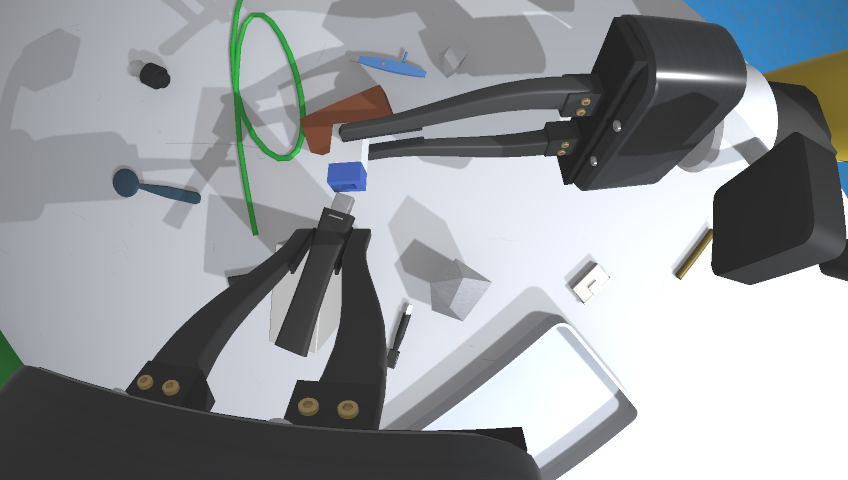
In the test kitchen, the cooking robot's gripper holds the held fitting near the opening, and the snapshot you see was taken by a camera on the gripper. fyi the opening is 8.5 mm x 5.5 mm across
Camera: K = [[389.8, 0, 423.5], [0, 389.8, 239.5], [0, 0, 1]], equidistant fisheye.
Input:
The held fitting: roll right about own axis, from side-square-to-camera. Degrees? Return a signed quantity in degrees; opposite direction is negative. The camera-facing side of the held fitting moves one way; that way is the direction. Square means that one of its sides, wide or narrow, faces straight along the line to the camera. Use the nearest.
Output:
-17.7

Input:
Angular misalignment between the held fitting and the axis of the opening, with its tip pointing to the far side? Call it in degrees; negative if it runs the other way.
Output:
-5.8

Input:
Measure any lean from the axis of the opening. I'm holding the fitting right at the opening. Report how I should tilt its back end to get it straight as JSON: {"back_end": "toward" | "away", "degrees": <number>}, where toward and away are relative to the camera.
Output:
{"back_end": "toward", "degrees": 5.8}

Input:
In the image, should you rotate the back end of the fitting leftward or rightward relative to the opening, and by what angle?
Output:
Rightward, 16.9°

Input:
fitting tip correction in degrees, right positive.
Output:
-16.9

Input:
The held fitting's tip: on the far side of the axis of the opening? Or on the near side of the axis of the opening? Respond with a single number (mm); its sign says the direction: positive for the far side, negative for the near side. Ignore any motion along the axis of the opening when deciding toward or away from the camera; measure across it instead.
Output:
0.0

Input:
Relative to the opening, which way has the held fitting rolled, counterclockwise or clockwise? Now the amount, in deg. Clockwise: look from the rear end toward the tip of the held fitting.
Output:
5.0 degrees clockwise

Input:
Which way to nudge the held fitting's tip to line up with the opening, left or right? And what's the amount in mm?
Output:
0.0 mm
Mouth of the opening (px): [346, 186]
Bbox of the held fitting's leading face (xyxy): [336, 191, 355, 200]
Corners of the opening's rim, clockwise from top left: [335, 184], [354, 183], [357, 188], [339, 189]
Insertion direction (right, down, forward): [0.00, -0.96, 0.27]
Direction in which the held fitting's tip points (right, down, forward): [0.31, -0.93, 0.22]
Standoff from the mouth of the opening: 4.6 mm
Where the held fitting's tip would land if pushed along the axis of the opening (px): [346, 186]
